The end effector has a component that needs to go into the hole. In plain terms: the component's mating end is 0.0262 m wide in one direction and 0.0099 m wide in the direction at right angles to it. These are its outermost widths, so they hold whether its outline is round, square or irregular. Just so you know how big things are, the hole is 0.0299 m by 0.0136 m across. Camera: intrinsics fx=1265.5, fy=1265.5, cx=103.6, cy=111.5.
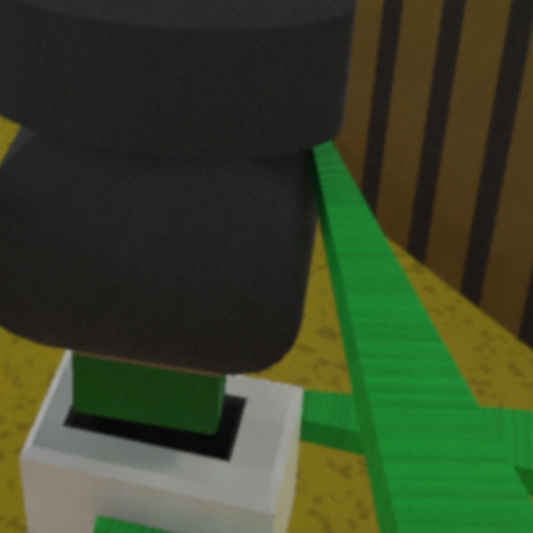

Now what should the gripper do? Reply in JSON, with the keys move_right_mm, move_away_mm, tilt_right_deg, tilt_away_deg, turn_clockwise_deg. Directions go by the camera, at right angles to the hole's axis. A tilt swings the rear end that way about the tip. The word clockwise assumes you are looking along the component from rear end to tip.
{"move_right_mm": 1.2, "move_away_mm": 5.1, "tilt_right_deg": -2, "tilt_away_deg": -6, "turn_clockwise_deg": 4}
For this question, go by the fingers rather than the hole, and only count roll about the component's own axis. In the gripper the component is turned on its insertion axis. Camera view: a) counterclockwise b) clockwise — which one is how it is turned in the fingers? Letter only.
b
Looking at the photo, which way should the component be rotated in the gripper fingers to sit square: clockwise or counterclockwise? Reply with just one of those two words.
counterclockwise
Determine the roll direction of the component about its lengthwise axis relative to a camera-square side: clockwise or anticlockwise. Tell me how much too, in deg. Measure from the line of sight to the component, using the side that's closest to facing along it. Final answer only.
Clockwise, 11°
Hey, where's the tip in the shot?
[149, 404]
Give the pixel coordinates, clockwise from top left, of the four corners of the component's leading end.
[88, 377], [221, 398], [213, 434], [76, 411]
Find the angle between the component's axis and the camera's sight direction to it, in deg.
47°
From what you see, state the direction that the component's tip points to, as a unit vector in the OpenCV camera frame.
[0.00, 0.87, 0.50]
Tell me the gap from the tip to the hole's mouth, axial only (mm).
8 mm
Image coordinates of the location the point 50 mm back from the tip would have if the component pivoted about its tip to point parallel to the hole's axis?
[144, 191]
